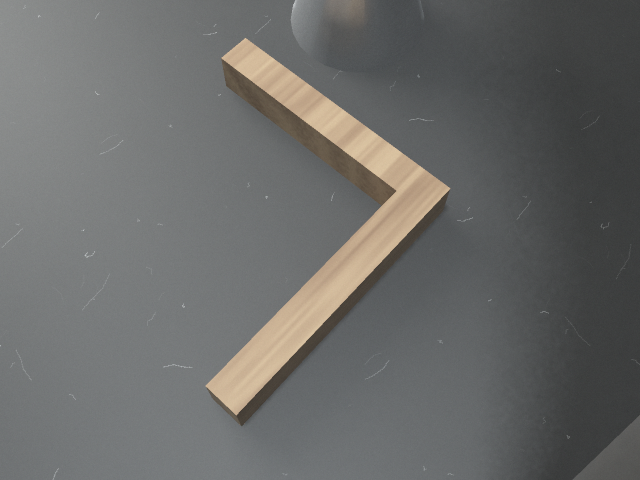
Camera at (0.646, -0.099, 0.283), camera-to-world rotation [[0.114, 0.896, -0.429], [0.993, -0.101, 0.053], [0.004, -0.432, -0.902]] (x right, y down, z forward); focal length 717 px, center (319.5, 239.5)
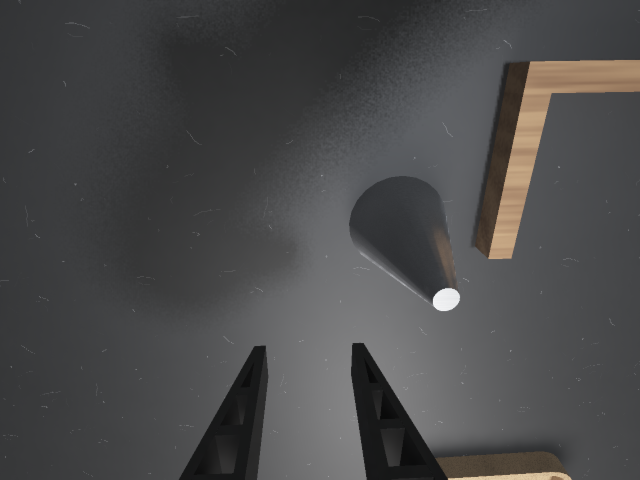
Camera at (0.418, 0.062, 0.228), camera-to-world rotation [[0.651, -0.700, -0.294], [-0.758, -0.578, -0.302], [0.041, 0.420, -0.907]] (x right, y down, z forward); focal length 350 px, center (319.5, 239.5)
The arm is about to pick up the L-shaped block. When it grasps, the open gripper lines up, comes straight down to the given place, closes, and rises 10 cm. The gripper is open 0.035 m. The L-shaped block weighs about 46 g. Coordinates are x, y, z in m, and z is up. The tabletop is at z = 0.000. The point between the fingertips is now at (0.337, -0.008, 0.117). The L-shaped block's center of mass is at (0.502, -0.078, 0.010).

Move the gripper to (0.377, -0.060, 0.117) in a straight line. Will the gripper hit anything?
No
